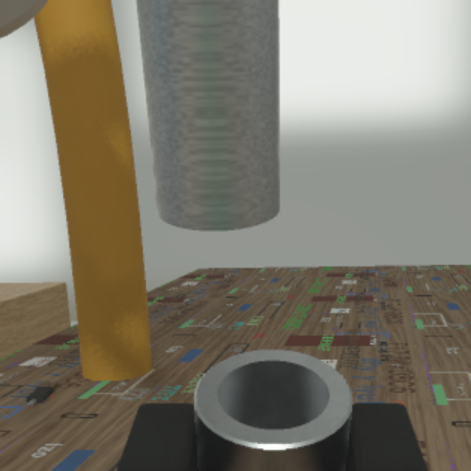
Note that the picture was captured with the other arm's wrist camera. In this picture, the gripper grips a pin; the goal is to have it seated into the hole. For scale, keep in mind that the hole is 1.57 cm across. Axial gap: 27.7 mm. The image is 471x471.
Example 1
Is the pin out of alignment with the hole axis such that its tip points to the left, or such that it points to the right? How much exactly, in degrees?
right, 1°
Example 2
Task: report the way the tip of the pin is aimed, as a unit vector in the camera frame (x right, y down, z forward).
[0.01, 0.85, 0.52]
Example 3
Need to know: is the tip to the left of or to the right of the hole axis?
left
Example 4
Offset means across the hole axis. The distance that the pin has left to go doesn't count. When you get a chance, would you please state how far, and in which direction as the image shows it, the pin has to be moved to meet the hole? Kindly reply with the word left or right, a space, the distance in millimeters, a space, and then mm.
right 6.7 mm
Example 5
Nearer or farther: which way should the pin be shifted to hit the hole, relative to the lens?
Farther
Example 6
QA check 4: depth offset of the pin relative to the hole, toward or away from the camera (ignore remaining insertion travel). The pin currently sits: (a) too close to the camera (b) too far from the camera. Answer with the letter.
a
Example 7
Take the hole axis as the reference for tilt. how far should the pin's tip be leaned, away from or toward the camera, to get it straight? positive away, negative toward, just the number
+4°
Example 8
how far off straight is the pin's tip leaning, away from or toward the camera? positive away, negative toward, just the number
-4°
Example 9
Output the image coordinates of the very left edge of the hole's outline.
(217, 393)
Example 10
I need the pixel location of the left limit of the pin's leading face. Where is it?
(157, 210)
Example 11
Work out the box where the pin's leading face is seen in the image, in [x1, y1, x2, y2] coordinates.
[157, 190, 279, 231]
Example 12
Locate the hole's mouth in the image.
(273, 392)
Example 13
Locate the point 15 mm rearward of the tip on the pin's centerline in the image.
(211, 67)
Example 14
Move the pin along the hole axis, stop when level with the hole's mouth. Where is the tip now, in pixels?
(225, 399)
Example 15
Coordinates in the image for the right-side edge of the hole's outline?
(329, 392)
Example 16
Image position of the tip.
(218, 209)
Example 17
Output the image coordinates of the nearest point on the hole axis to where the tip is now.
(277, 204)
